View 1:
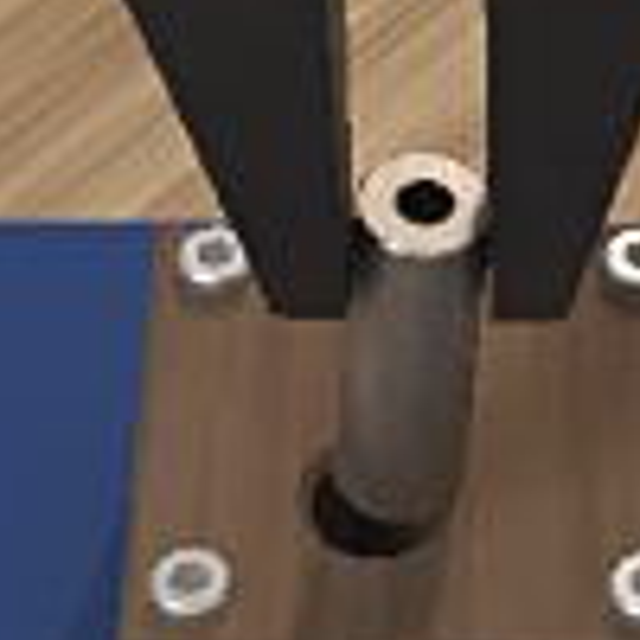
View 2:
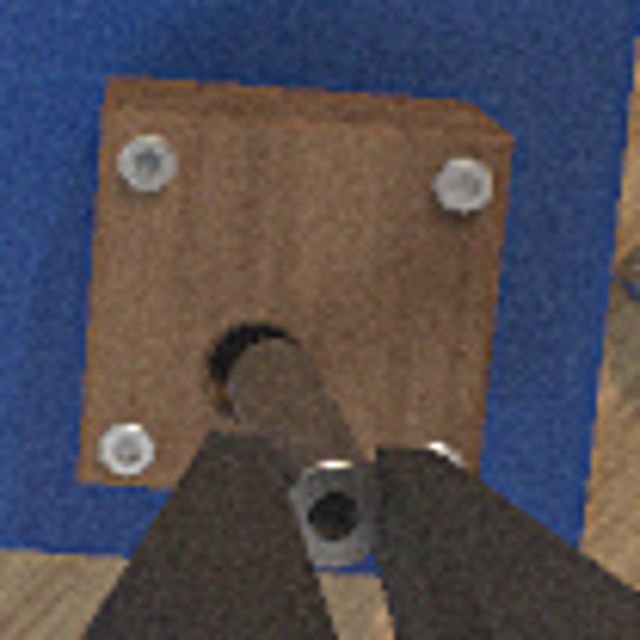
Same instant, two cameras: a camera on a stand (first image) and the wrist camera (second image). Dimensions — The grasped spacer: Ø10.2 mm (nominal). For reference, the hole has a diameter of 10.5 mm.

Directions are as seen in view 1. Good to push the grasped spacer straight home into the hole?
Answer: Not yet. Swing the grasped spacer's back end 5 degrees to the left, pivoting on its tip. Move the grasped spacer 1.9 mm to the left. Then push it straight in.
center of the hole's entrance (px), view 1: x=375, y=496
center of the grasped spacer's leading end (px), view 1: x=398, y=470
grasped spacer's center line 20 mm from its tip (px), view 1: x=415, y=301
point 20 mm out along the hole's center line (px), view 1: x=368, y=328
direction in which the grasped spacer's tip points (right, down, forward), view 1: [-0.05, 0.74, 0.67]
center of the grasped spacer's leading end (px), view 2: x=273, y=383
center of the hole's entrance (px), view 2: x=254, y=372
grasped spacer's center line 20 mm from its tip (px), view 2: x=309, y=462
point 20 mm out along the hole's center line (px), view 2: x=270, y=447
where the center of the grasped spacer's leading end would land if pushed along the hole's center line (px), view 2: x=271, y=373
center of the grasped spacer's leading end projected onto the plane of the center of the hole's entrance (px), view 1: x=399, y=495

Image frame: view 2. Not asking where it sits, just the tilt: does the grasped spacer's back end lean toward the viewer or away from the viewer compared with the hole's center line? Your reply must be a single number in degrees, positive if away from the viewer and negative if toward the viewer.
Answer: +1

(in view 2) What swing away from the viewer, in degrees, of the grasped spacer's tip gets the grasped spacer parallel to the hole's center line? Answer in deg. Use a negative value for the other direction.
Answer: +1
